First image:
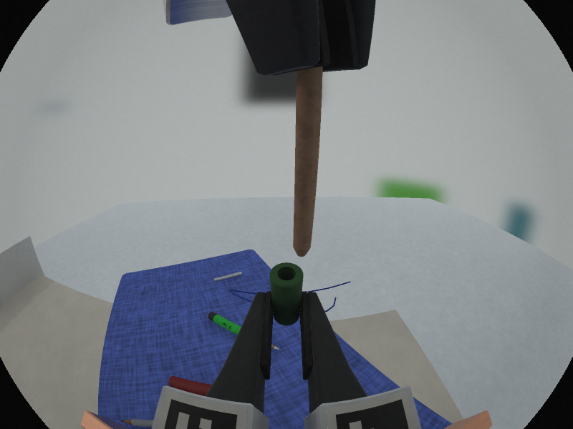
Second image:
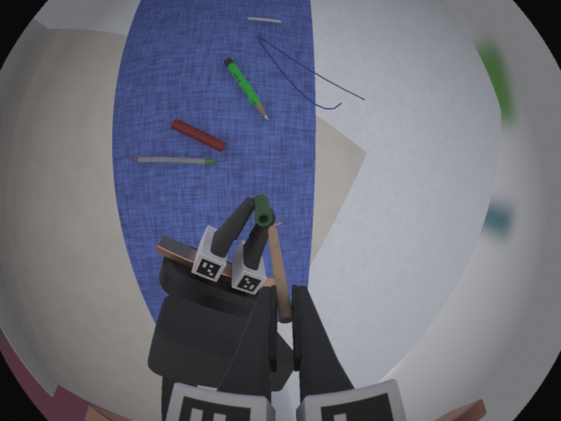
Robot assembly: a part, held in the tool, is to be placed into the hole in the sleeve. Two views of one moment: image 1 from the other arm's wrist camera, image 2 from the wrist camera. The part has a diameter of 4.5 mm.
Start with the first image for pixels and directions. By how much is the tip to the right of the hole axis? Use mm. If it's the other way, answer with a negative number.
3.8
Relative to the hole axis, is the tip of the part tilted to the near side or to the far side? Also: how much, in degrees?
Far side, 3°
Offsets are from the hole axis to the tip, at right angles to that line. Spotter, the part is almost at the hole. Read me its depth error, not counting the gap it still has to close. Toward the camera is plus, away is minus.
-1.1 mm
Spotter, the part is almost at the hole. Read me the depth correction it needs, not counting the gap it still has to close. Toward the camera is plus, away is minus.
+1.1 mm
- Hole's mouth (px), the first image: [286, 273]
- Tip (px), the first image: [301, 253]
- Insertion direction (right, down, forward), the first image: [0.00, 0.85, 0.52]
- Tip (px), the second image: [272, 227]
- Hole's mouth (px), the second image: [263, 219]
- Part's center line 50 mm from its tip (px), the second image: [285, 316]
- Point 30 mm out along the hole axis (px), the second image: [269, 256]
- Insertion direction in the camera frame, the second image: [-0.15, -0.46, 0.88]
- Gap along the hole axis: 6.8 mm
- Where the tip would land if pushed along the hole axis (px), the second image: [270, 220]
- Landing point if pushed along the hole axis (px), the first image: [300, 270]
